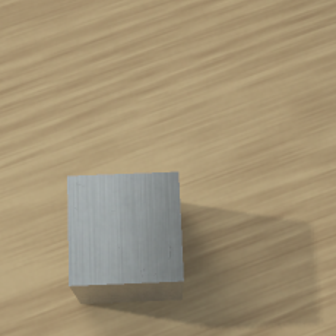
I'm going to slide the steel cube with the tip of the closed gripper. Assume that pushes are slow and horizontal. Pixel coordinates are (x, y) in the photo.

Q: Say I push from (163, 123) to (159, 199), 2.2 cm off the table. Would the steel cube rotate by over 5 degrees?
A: Yes.
